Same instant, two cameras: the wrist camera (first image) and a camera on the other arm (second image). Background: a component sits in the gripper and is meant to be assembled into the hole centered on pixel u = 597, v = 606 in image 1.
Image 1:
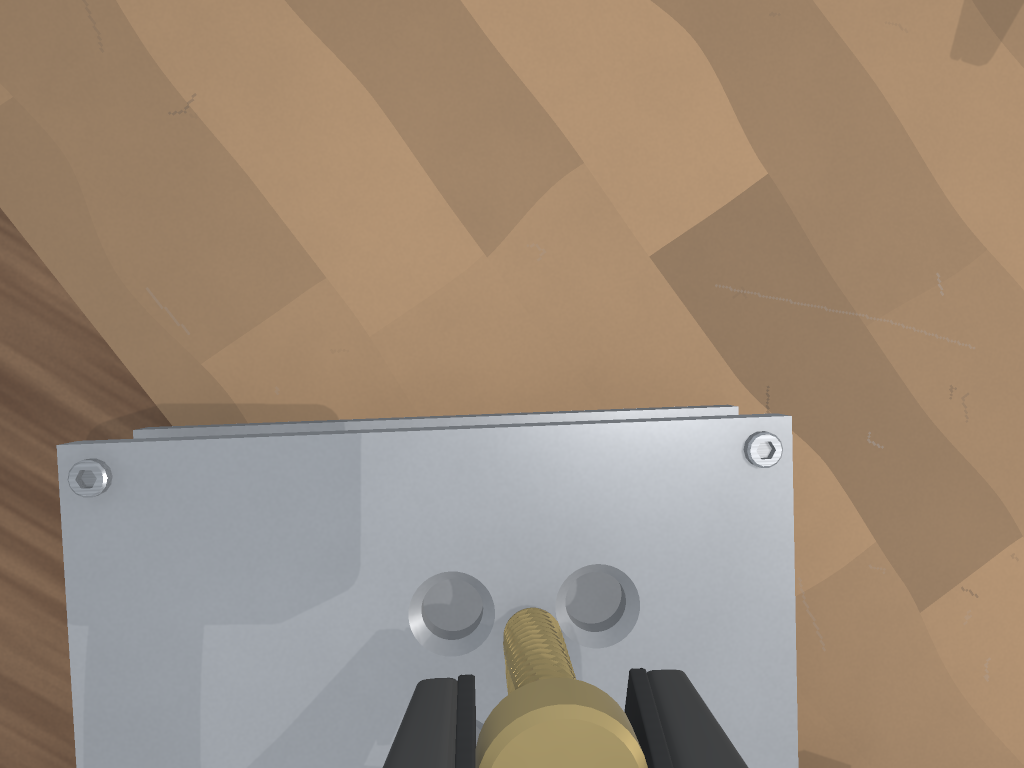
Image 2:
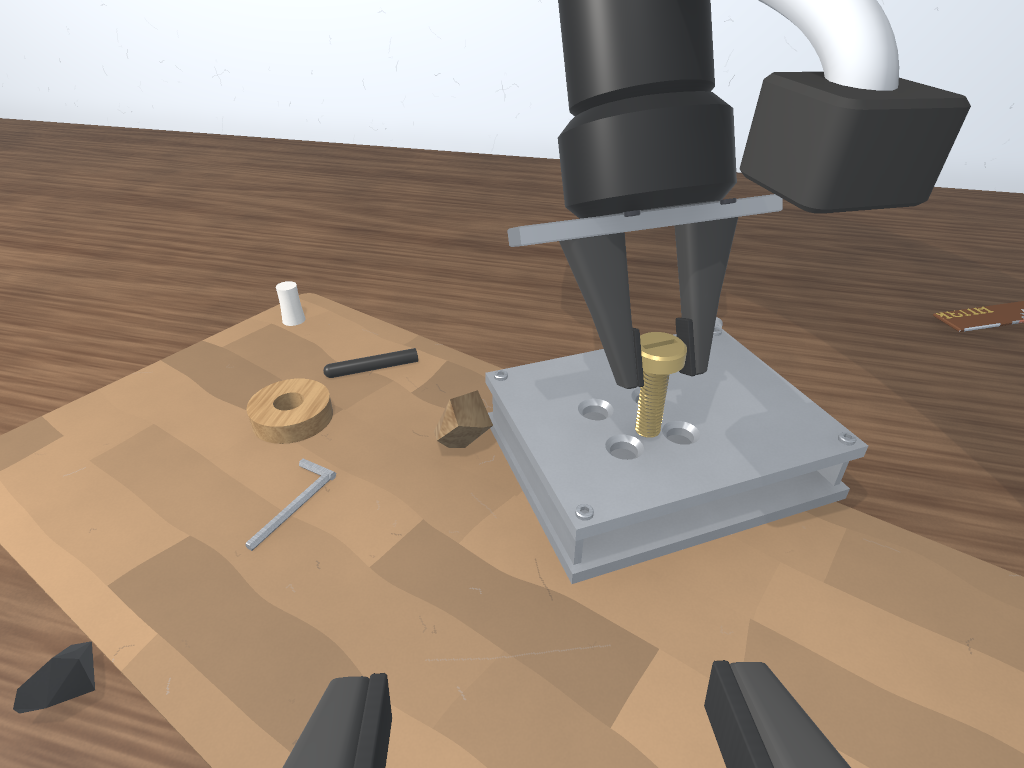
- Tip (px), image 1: (531,635)
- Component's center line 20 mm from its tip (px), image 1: (544,698)
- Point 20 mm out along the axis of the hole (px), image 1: (623,660)
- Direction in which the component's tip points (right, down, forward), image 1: [-0.06, -0.04, 1.00]
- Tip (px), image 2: (647,430)
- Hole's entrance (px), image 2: (624,446)
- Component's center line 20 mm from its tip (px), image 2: (653,388)
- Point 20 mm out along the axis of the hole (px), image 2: (630,405)
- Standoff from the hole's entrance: 2.3 mm
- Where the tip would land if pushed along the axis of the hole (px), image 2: (646,434)
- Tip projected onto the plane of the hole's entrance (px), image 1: (530,629)
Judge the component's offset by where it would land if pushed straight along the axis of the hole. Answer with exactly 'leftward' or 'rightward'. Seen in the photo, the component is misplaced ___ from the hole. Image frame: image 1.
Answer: leftward
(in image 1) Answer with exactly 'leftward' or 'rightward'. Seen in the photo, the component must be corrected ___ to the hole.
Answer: rightward
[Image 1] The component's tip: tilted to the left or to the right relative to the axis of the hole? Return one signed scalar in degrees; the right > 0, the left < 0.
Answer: 0
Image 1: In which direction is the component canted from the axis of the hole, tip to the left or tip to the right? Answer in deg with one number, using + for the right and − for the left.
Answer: 0
